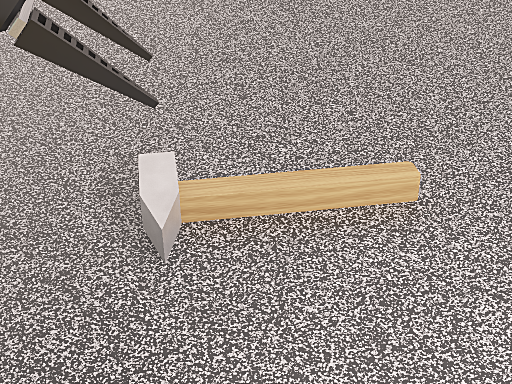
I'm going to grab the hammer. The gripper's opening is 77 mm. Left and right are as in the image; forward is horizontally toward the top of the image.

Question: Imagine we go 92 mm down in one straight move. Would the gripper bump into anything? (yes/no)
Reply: yes
